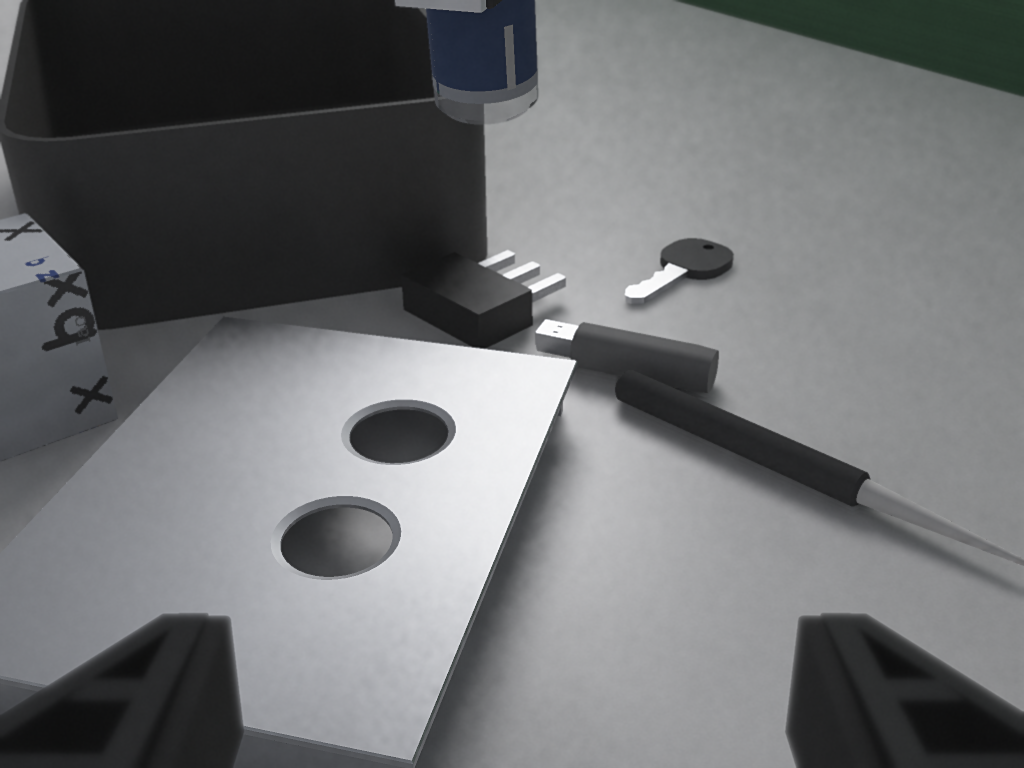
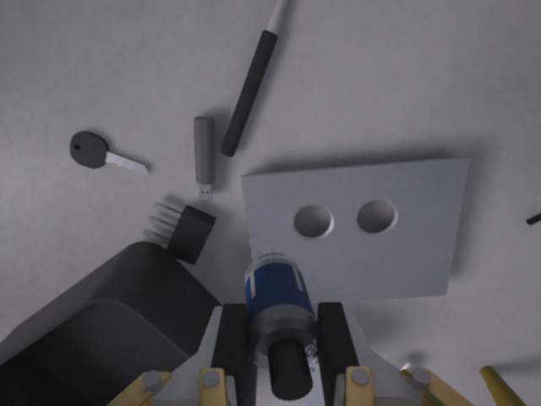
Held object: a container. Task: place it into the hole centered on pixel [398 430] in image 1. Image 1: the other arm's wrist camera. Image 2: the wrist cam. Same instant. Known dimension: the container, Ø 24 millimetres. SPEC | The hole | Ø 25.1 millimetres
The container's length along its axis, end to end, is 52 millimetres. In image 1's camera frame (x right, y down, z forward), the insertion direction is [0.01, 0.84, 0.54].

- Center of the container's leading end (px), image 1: x=487, y=105
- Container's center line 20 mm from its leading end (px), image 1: x=481, y=21
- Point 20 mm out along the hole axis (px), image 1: x=393, y=363
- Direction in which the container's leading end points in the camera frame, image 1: [0.05, 0.78, 0.63]
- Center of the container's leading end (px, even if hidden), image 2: x=272, y=274
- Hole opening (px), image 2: x=312, y=222
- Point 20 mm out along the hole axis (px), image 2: x=316, y=237
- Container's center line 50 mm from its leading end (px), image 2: x=291, y=380
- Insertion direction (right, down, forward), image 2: [0.01, -0.41, 0.91]
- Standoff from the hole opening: 77.8 mm
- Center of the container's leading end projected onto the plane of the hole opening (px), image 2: x=272, y=201
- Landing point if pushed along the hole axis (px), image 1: x=493, y=387
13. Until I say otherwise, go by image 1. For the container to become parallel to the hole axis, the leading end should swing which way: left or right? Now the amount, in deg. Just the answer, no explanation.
Left, 3°
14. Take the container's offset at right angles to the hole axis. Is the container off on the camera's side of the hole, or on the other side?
the other side
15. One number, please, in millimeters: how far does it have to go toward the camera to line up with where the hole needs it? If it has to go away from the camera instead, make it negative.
+18.2 mm
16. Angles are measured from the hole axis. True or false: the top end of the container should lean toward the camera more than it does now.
False
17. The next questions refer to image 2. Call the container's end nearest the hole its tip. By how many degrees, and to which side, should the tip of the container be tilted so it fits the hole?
6° to the right
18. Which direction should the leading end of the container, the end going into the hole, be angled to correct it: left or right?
right
